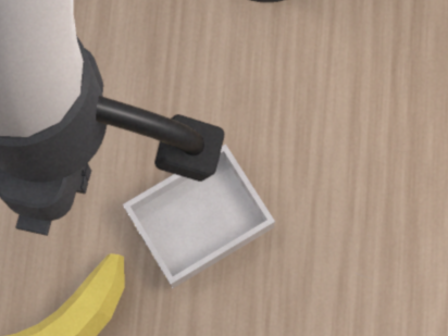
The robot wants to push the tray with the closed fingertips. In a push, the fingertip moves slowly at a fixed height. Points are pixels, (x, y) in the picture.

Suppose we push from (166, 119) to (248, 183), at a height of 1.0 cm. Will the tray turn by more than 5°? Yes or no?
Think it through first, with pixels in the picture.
In the picture, it goes mostly right.
The center of mass is at (199, 217).
The push's line passes above the center of mass.
Pushing right, above the center of mass, turns it clockwise.
Answer: Yes
